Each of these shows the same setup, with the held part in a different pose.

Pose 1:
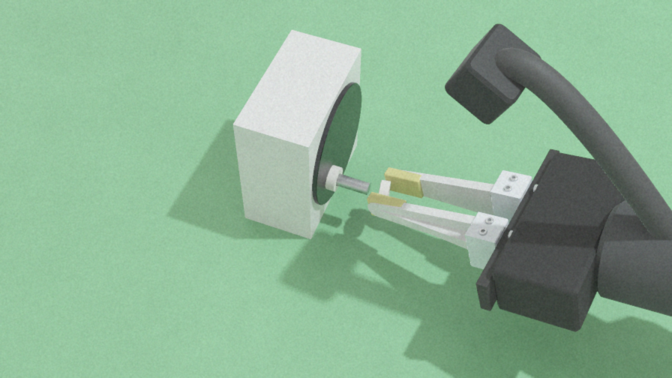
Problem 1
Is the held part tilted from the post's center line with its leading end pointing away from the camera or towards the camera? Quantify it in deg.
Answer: 6 degrees towards
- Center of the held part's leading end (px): [379, 192]
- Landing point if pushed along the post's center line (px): [368, 188]
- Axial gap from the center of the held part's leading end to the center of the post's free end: 6.6 mm

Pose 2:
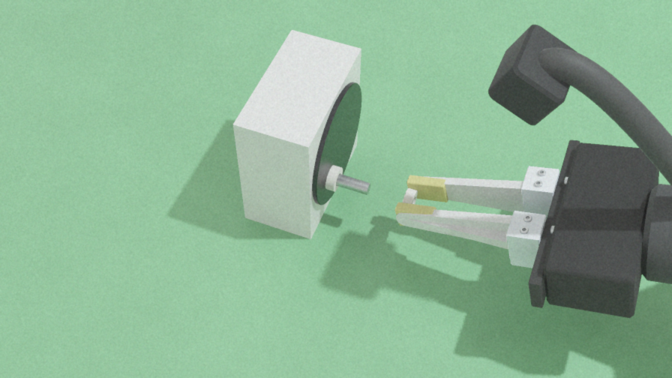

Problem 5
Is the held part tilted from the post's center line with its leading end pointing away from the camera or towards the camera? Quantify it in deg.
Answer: 0 degrees
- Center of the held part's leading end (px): [404, 200]
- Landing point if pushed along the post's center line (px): [368, 189]
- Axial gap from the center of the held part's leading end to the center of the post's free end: 21.9 mm

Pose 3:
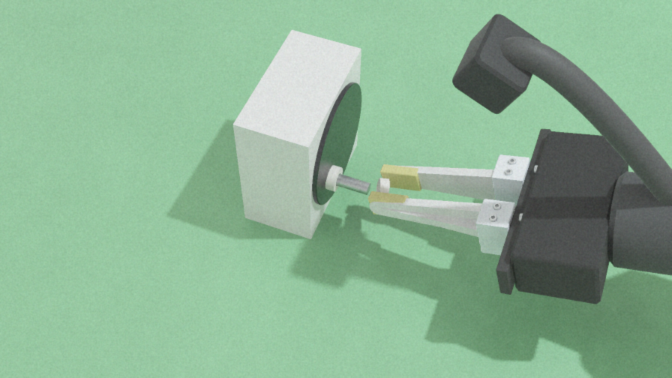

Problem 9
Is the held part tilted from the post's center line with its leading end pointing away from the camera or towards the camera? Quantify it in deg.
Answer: 18 degrees towards
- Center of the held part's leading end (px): [377, 190]
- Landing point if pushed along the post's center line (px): [369, 187]
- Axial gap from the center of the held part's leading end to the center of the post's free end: 5.1 mm

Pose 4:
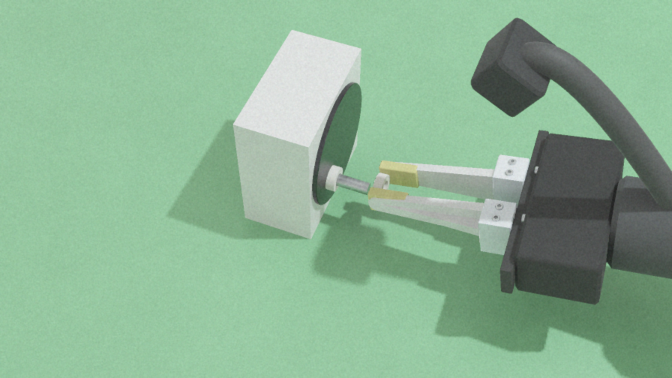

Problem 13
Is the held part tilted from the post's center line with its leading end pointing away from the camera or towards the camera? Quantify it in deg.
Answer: 6 degrees away
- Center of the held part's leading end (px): [376, 184]
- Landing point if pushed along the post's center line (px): [371, 183]
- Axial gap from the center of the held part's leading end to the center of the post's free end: 3.4 mm

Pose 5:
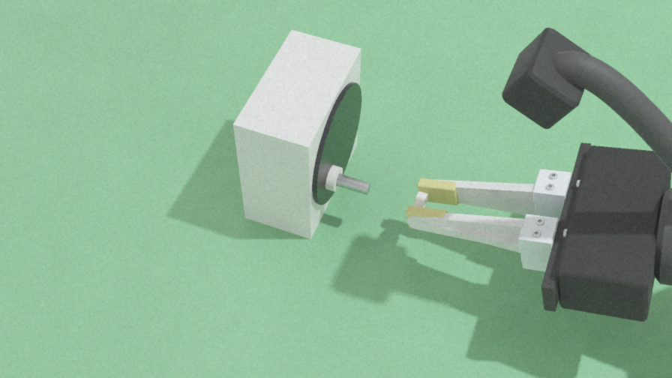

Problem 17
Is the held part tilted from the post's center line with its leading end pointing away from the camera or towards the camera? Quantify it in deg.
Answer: 0 degrees
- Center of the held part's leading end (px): [415, 203]
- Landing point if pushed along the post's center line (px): [368, 189]
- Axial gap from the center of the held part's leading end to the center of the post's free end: 28.2 mm

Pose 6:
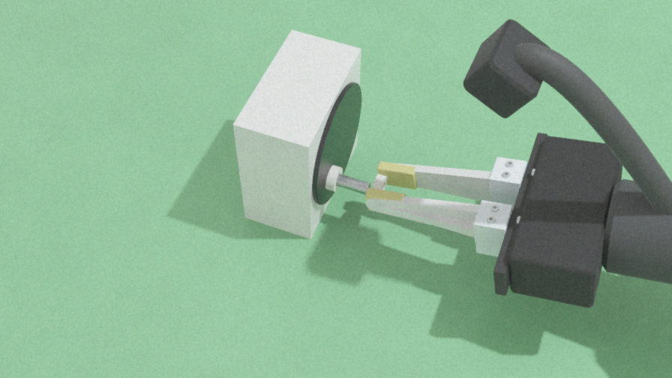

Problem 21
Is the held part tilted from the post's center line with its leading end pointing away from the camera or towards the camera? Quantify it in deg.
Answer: 1 degree towards
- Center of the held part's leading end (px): [374, 185]
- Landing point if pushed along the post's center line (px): [371, 184]
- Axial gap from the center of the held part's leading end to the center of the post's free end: 2.2 mm

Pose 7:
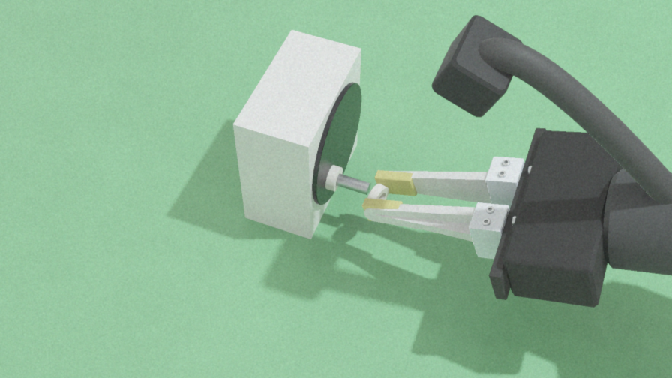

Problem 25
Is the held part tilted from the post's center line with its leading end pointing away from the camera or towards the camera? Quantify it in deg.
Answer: 12 degrees away
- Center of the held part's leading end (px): [373, 194]
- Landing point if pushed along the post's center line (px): [366, 192]
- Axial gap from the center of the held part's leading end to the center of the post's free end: 4.5 mm

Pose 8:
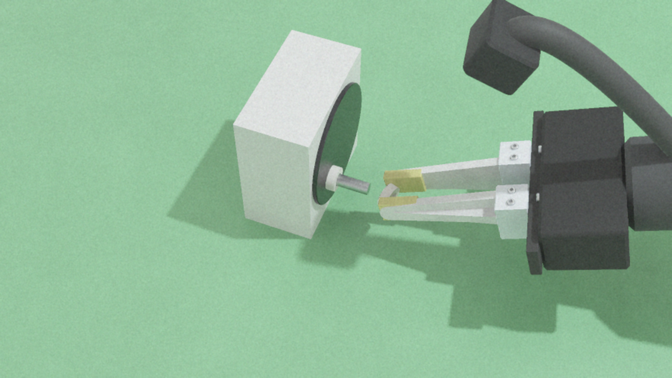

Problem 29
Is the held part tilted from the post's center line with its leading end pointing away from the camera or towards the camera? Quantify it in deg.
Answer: 8 degrees away
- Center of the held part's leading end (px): [384, 193]
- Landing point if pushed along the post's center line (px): [368, 189]
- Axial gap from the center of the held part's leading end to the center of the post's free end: 9.7 mm
